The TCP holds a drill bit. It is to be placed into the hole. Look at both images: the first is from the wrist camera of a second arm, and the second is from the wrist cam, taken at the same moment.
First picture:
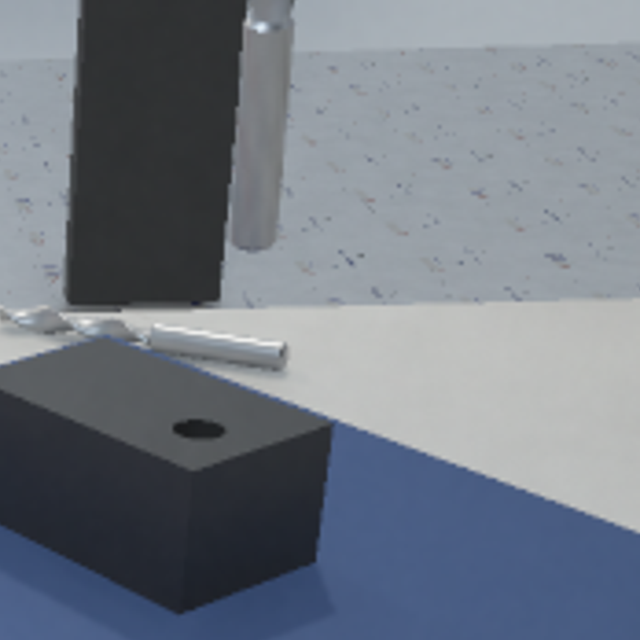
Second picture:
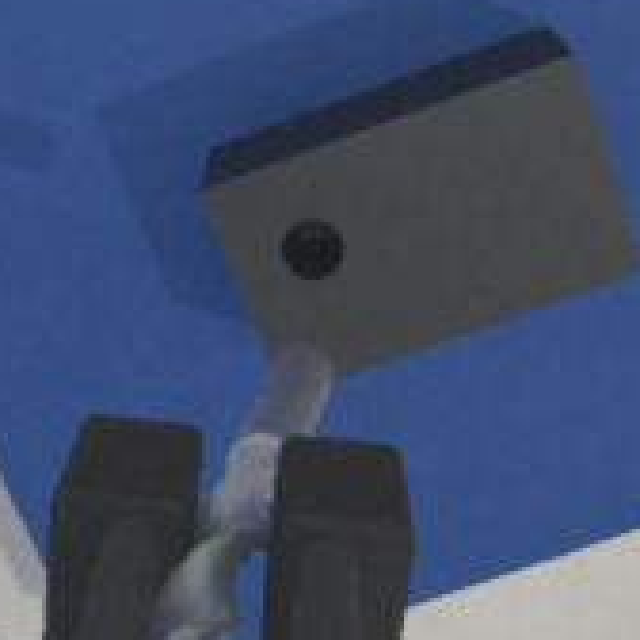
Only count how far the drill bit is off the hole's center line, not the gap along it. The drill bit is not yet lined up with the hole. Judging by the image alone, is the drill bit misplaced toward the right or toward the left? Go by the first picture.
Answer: Toward the right
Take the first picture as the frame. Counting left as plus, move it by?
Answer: 5.0 mm
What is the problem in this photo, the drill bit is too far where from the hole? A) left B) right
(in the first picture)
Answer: B
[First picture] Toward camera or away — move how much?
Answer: 1.5 mm toward the camera.
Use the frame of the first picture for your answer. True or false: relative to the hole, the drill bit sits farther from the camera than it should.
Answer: True
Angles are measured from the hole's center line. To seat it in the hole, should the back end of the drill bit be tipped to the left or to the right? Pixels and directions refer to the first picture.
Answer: right
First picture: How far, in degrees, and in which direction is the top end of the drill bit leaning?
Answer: 2° to the left
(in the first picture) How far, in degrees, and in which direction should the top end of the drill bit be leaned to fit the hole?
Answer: 2° to the right
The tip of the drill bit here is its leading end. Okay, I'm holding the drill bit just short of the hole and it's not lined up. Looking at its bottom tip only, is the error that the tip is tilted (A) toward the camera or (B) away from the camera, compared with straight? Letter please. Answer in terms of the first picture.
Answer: B
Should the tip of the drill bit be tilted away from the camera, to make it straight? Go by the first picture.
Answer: No
